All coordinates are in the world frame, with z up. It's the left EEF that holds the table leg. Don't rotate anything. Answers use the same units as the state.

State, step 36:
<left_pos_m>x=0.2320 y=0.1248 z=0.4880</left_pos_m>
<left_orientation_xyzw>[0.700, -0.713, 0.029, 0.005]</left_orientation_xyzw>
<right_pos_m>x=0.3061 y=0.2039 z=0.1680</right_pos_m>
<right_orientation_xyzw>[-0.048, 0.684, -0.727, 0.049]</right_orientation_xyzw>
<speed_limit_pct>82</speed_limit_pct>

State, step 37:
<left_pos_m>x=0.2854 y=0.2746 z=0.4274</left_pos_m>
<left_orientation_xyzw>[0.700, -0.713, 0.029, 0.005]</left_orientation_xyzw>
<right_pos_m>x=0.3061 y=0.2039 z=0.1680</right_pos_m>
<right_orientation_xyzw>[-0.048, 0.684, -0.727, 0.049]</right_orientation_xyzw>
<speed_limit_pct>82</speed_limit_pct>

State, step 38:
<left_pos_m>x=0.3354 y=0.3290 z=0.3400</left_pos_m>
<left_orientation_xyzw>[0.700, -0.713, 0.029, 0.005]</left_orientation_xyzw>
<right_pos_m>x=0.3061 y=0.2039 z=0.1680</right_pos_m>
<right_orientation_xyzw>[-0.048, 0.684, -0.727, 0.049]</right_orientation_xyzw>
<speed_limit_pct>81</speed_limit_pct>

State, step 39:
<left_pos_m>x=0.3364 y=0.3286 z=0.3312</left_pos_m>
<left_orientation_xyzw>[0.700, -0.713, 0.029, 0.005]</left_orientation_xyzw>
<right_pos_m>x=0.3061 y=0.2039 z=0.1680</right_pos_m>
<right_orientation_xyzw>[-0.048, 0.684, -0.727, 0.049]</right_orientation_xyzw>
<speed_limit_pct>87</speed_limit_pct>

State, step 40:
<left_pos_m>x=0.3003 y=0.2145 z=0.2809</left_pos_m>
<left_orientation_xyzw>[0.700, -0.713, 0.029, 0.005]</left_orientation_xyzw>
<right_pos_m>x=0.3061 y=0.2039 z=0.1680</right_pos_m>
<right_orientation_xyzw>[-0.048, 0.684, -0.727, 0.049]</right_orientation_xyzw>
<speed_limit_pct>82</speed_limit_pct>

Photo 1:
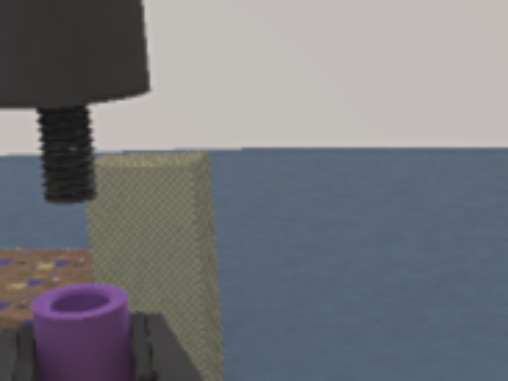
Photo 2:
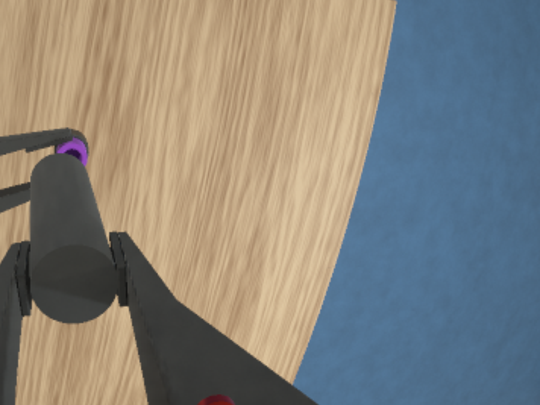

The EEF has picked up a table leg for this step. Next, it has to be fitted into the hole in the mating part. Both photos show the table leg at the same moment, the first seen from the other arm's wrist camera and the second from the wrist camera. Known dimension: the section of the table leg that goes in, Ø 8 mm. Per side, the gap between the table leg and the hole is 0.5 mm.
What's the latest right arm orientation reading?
[-0.048, 0.684, -0.727, 0.049]
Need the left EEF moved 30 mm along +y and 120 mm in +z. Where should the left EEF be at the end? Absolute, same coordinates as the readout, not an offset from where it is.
x=0.3003 y=0.2445 z=0.4009
